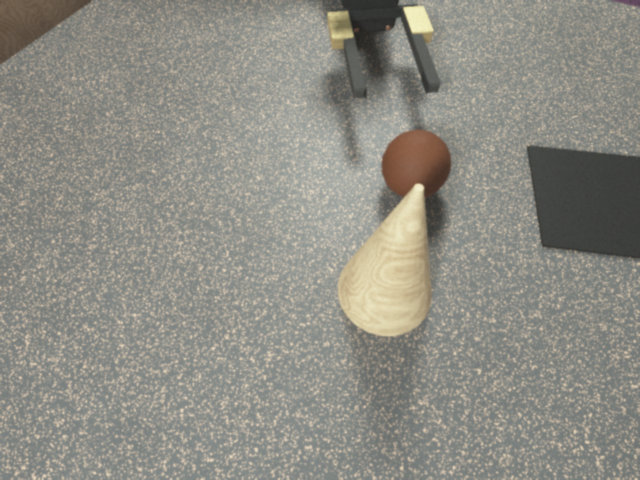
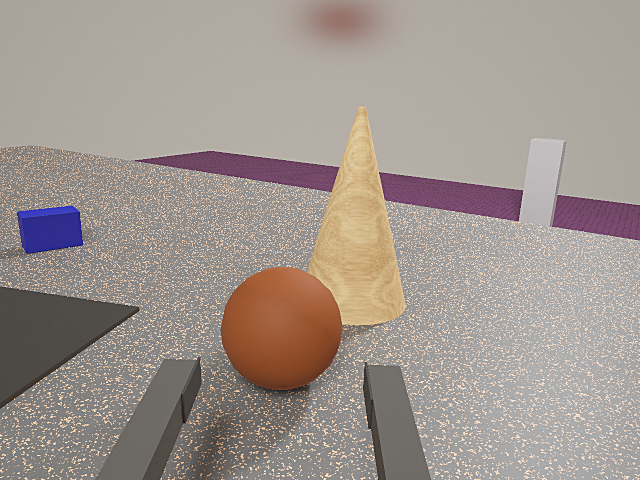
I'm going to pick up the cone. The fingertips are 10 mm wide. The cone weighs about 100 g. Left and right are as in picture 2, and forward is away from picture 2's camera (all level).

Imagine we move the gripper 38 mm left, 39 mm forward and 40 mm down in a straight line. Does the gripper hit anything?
Yes
